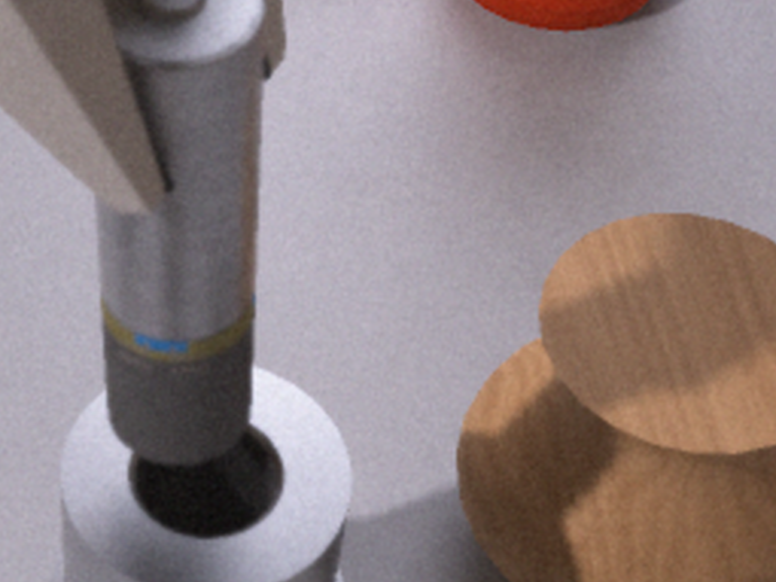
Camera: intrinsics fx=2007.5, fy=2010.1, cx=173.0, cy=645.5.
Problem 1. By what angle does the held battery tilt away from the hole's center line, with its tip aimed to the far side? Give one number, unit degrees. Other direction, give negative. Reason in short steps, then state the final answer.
If it were straight, the held battery would be seen about 37° from end-on
It's seen about 39° from end-on
Its tail end leans 39 - 37 = 2° to the far side, so its tip points to the near side
Final answer: -2
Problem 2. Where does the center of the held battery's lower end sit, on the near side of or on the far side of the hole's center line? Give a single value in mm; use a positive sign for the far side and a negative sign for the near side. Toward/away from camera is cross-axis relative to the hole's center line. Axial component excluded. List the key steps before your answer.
Tip at (179, 410), hole at (206, 473)
Gap along the axis ≈ 10.2 mm
Pushed straight in, it lands at (176, 470)
Its miss has a component of 1.7 px to the far side
Scale that way ≈ 7.89 px/mm
Offset = 1.7 / 7.89 = 0.2 mm
Final answer: 0.2
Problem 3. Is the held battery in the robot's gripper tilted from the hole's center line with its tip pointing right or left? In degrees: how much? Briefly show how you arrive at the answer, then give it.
Tip at (179, 410)
30 mm back along its center line: (176, 190)
If it were straight, that would be at (189, 197)
The difference has a component of 13.1 px left
At about 11.58 px/mm, that's 13.1 / 11.58 = 1.1 mm
Its tail end leans asin(1.1 / 30) = 2° that way, so its tip points right
Final answer: Right, 2°
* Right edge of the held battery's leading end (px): (251, 412)
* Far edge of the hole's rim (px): (209, 416)
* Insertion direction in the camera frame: [-0.03, 0.51, 0.86]
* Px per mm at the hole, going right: 9.7
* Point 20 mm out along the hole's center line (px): (214, 350)
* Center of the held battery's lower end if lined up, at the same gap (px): (210, 413)
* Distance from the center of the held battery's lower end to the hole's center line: 3.1 mm
